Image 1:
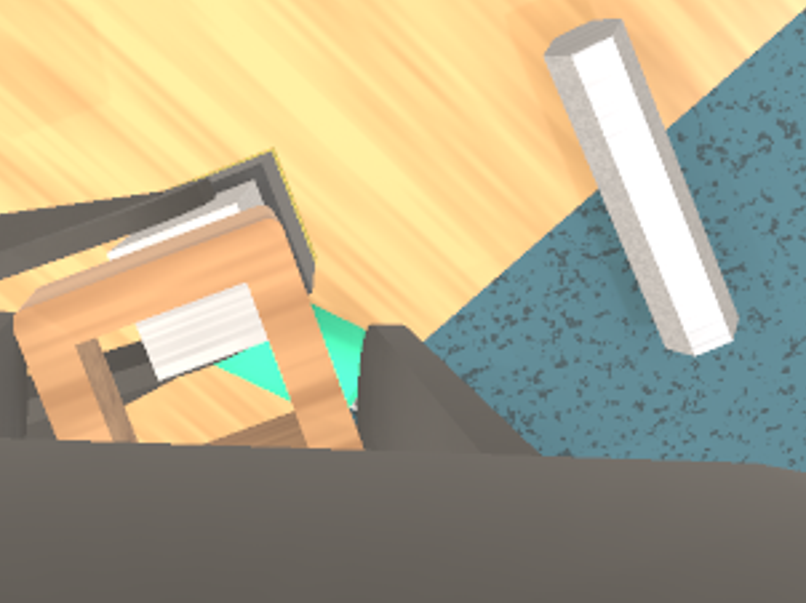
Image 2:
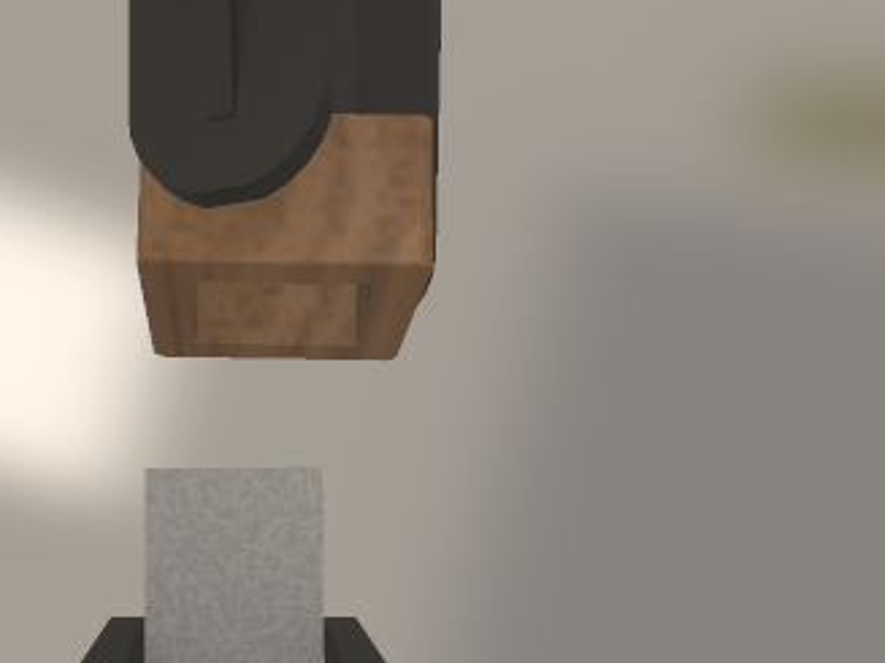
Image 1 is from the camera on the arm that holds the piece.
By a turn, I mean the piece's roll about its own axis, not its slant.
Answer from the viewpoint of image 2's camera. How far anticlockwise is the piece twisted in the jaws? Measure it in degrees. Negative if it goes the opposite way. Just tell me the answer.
-22
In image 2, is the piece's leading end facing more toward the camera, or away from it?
Toward
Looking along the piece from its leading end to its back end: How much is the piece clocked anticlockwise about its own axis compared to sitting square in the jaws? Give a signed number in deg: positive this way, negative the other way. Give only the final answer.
-22
